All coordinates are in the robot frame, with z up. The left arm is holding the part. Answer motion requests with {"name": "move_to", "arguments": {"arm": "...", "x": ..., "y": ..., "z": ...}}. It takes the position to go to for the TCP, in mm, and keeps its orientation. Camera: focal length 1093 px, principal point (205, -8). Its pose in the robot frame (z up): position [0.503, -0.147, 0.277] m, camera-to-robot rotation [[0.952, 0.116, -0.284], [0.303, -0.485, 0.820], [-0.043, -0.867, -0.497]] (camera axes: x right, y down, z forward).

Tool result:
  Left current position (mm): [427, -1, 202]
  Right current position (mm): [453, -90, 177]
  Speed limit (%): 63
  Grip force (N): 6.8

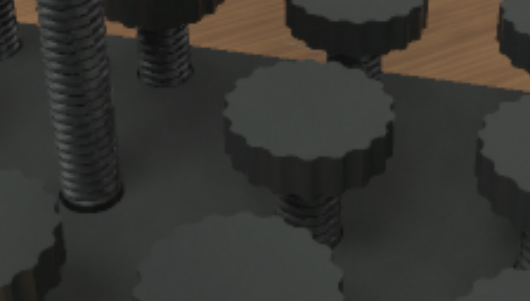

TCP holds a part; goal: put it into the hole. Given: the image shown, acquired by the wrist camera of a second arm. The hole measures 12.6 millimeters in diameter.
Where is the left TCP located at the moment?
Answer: [427, -1, 202]

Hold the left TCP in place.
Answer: {"name": "move_to", "arguments": {"arm": "left", "x": 427, "y": -1, "z": 202}}

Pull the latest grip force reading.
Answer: 6.8 N

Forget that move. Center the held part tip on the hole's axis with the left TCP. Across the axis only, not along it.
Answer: {"name": "move_to", "arguments": {"arm": "left", "x": 427, "y": -1, "z": 202}}
